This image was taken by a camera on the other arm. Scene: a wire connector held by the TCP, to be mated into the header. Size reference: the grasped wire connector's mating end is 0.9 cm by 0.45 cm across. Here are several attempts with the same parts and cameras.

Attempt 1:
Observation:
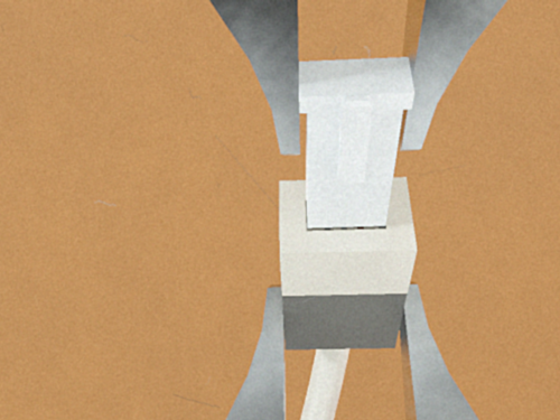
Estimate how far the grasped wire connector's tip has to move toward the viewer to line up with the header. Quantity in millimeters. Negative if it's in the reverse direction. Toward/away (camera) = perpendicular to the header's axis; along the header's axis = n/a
0.0

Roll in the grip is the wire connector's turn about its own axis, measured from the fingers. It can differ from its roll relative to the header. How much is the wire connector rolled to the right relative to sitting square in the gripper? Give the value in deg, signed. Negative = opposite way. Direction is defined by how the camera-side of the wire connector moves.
0

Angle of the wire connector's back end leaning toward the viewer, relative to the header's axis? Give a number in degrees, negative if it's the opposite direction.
0
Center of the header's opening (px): (345, 214)
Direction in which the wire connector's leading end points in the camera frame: [0.07, 0.57, 0.82]

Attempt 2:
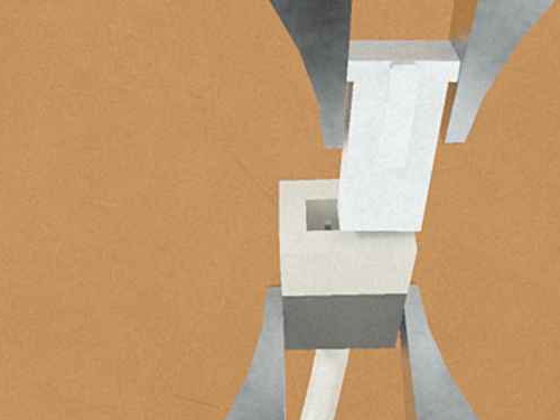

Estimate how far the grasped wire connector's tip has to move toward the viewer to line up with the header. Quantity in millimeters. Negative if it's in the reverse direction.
-1.3

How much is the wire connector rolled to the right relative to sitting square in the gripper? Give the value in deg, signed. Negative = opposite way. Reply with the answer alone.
0

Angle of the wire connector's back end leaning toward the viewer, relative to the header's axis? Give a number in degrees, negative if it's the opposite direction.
-16
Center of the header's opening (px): (345, 214)
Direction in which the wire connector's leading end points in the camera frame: [0.01, 0.76, 0.64]

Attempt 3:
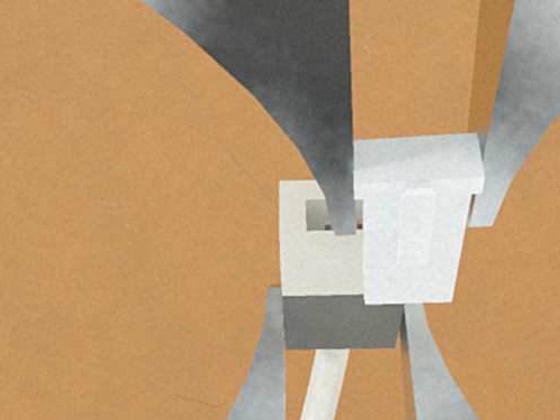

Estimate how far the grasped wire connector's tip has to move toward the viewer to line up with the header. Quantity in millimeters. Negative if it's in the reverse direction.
-9.4

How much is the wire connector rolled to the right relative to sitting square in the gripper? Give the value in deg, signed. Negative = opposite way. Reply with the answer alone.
-2

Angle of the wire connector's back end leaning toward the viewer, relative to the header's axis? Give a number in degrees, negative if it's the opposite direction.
1
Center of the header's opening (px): (345, 214)
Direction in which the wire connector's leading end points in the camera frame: [0.14, 0.55, 0.82]

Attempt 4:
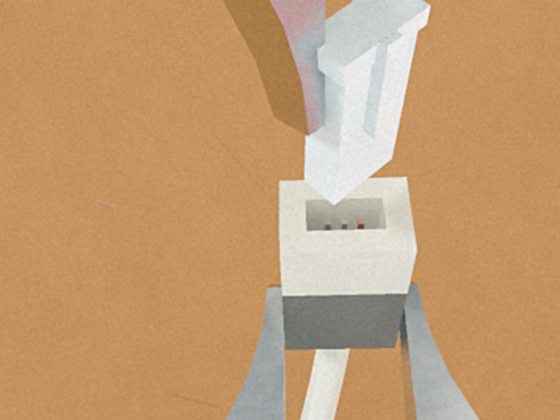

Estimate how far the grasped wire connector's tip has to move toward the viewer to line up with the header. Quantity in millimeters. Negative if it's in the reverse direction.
0.0

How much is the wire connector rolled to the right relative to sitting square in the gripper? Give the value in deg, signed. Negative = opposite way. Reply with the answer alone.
1

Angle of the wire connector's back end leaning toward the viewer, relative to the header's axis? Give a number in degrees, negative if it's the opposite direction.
5
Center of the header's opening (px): (345, 214)
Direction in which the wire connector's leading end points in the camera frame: [0.05, 0.50, 0.87]

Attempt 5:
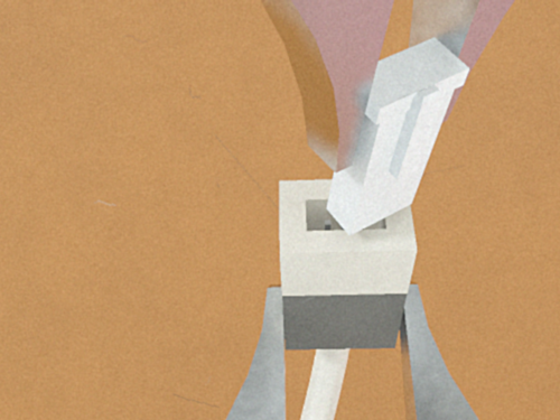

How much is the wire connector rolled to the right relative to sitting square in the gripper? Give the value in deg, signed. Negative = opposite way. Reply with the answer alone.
0

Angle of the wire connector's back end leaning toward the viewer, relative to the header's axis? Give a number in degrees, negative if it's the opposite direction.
1
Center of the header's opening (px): (345, 214)
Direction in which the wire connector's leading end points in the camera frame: [-0.04, 0.54, 0.84]
